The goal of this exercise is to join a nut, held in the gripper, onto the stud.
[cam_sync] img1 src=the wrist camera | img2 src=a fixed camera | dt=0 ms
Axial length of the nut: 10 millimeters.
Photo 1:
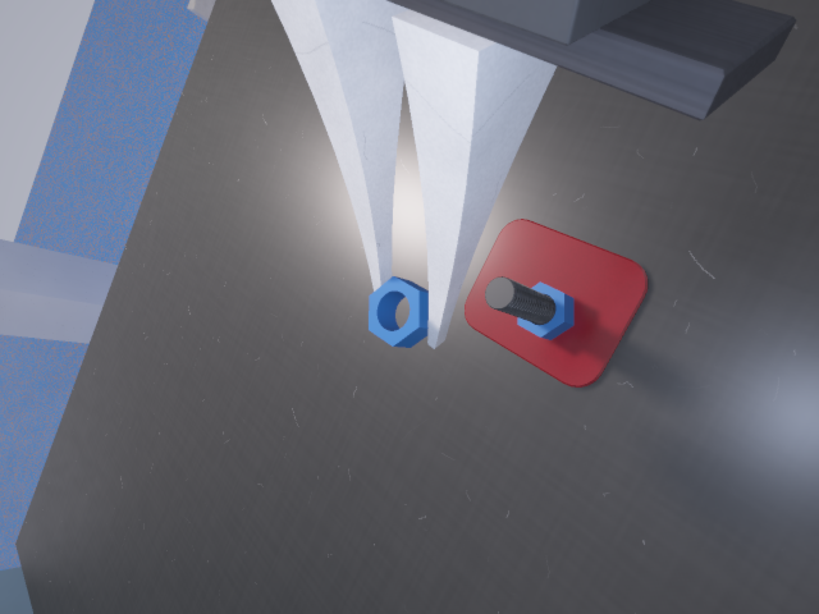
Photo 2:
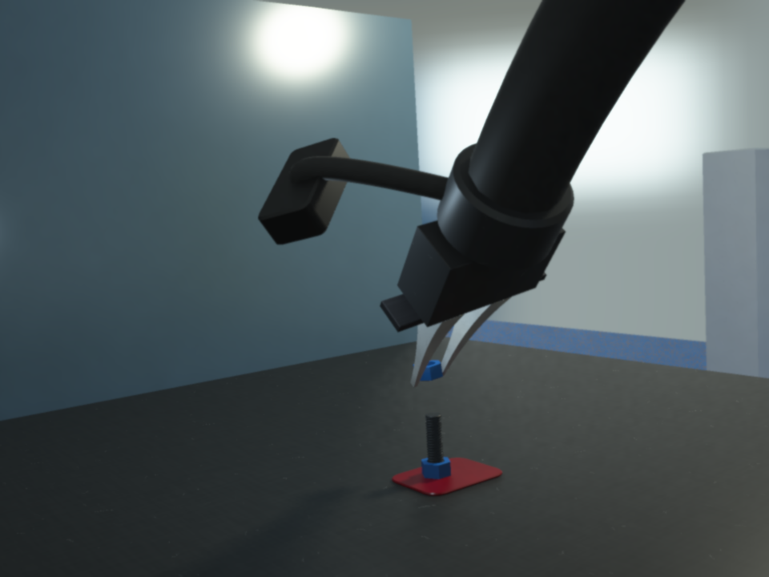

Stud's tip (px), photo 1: [499, 292]
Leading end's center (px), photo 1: [411, 314]
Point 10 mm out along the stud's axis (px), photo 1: [484, 286]
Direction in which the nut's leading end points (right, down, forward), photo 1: [0.56, 0.11, 0.82]
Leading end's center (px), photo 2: [428, 377]
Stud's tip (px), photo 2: [433, 414]
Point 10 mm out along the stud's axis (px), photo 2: [432, 400]
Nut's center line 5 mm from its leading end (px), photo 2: [427, 370]
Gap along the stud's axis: 22.2 mm
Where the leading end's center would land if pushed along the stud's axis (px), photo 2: [430, 407]
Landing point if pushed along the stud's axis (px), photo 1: [448, 323]

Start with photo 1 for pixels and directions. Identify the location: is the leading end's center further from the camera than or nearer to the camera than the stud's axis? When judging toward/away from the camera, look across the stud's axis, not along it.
Further

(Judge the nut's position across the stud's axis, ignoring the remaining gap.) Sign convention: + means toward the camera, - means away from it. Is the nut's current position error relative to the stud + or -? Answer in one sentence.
The error is -.

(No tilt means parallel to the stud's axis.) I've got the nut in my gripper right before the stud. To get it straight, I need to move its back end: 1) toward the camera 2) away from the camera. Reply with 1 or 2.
2
